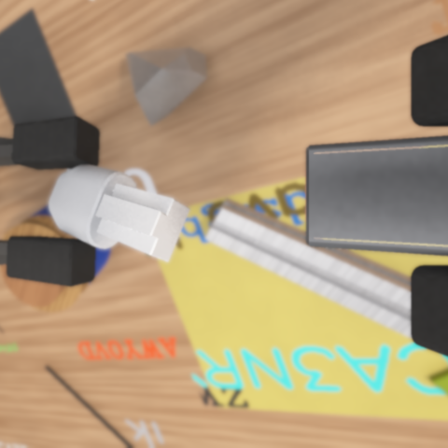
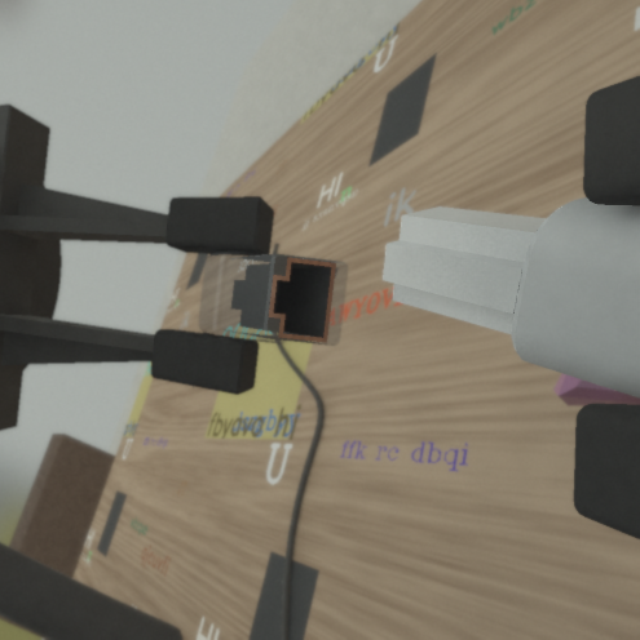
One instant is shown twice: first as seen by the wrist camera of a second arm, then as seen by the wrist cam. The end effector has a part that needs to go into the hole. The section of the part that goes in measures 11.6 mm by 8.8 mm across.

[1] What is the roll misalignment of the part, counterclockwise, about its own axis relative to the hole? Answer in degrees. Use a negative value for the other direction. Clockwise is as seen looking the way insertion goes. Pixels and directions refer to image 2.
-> 17
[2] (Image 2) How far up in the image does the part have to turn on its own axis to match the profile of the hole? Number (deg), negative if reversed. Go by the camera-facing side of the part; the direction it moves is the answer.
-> 17
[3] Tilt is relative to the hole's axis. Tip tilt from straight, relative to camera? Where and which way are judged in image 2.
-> 15° toward the camera.
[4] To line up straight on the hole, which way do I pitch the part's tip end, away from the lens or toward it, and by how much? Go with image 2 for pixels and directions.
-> Away from the lens, 15°
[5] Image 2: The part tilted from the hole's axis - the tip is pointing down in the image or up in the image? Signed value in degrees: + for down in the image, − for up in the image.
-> -15
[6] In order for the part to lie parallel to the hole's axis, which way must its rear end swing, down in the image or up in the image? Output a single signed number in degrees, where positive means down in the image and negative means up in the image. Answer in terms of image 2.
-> -15
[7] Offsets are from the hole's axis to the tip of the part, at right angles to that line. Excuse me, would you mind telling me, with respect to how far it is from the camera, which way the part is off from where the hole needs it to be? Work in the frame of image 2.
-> Too far from the camera
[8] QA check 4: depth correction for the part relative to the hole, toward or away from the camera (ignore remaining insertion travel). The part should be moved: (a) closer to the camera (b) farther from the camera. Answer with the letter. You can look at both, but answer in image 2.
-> a
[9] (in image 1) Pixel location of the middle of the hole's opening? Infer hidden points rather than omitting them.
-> (309, 195)
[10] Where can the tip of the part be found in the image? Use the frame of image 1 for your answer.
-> (171, 231)
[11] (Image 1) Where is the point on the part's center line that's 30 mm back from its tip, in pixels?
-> (71, 196)
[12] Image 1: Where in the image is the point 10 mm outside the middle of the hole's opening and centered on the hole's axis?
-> (237, 195)
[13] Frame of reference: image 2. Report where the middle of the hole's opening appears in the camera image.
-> (307, 300)
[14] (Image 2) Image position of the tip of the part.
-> (413, 253)
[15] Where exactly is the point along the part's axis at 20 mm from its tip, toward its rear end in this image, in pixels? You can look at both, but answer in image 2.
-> (618, 294)
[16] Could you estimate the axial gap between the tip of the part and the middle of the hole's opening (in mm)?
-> 21.3 mm
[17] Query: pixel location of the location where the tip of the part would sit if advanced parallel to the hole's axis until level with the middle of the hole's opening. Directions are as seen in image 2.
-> (311, 260)
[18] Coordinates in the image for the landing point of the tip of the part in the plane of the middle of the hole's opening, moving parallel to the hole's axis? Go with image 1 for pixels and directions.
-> (309, 239)
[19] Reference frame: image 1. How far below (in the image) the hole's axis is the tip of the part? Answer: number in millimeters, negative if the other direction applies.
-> 6.9
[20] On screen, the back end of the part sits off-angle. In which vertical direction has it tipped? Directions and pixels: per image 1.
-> Up
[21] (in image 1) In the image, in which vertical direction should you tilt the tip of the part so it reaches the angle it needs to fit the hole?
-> Up
